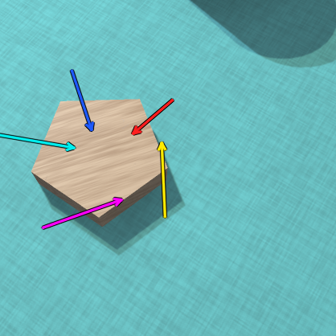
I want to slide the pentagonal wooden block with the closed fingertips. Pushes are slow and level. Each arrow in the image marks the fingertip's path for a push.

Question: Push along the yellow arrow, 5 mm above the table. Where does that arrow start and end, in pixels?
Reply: From (165, 216) to (161, 143)

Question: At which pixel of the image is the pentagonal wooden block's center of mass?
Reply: (101, 156)

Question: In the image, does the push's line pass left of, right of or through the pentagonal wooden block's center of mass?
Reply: Right of it

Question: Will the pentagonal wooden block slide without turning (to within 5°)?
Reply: No.
